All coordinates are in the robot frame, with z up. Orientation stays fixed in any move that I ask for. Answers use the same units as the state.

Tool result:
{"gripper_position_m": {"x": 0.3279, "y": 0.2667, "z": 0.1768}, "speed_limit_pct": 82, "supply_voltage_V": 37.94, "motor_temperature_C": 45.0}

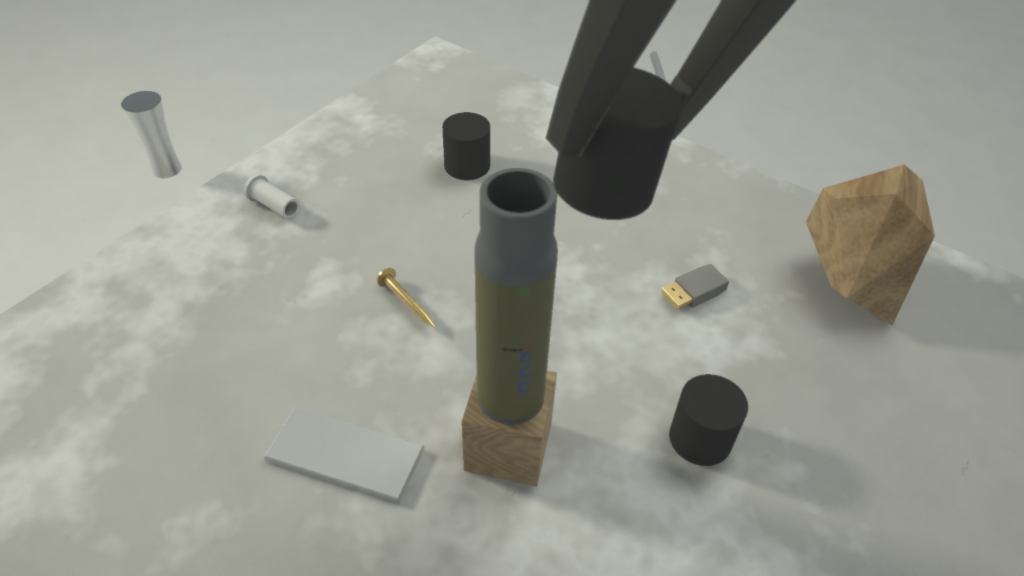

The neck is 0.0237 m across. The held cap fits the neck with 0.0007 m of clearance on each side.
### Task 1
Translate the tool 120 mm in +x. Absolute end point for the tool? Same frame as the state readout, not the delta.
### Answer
{"x": 0.4479, "y": 0.2667, "z": 0.1768}
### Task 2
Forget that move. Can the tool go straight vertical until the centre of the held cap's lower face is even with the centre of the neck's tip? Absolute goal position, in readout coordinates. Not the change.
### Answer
{"x": 0.3279, "y": 0.2667, "z": 0.1617}
